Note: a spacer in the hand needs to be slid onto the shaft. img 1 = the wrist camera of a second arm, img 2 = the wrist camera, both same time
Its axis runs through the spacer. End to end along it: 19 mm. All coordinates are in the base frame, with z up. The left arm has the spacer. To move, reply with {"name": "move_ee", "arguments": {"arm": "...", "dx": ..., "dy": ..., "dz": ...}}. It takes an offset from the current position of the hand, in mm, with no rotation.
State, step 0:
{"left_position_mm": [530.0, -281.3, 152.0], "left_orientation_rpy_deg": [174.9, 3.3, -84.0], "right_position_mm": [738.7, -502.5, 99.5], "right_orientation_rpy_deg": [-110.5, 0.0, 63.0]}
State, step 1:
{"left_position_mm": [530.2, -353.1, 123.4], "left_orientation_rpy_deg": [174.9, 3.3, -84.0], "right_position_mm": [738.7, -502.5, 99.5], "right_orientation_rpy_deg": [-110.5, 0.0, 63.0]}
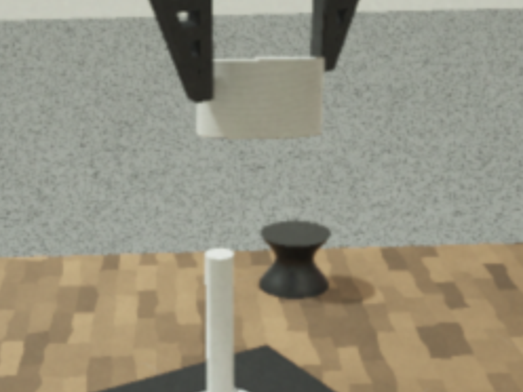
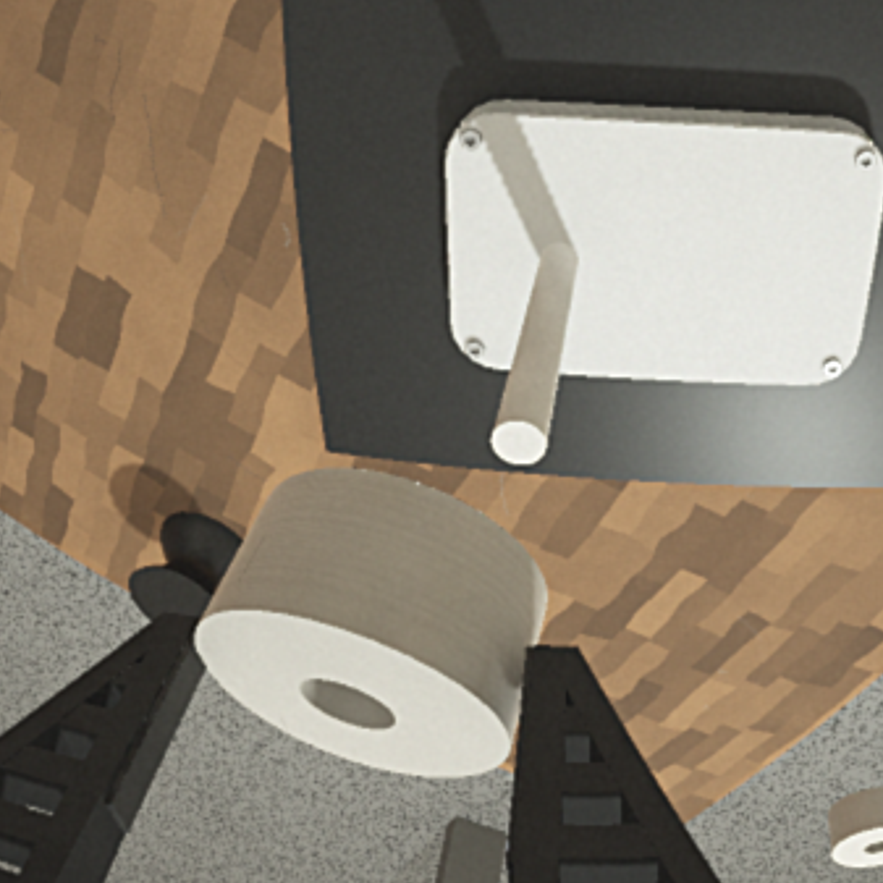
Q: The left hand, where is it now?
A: [530.2, -353.1, 123.4]
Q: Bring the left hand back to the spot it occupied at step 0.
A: {"name": "move_ee", "arguments": {"arm": "left", "dx": -0.2, "dy": 71.8, "dz": 28.6}}
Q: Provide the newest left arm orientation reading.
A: [174.9, 3.3, -84.0]
